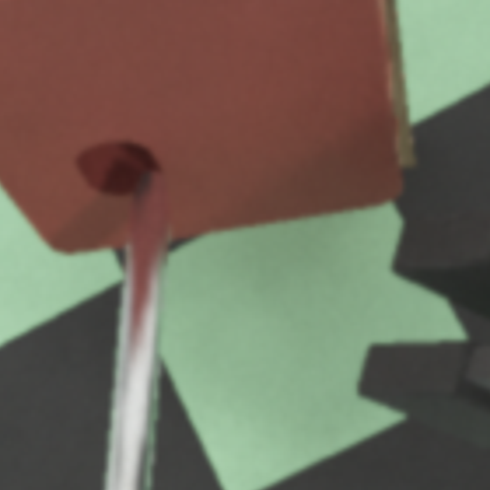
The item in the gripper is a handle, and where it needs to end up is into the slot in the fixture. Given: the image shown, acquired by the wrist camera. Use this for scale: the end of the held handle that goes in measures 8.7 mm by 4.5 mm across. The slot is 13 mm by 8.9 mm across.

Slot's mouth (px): (120, 169)
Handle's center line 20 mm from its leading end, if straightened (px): (161, 348)
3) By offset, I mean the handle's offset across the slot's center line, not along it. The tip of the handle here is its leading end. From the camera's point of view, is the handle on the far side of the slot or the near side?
The far side
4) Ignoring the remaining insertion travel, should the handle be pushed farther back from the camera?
No.
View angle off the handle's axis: 64.7°
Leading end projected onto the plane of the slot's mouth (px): (152, 173)
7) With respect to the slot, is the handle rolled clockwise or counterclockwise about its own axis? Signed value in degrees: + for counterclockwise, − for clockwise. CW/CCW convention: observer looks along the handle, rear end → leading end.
-12.4
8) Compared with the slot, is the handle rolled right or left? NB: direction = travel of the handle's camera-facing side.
Right
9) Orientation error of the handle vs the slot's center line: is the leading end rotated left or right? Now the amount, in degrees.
7.1° right
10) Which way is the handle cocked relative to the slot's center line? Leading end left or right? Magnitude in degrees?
7.1° right
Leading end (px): (153, 181)
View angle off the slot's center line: 62.7°
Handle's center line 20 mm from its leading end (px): (139, 349)
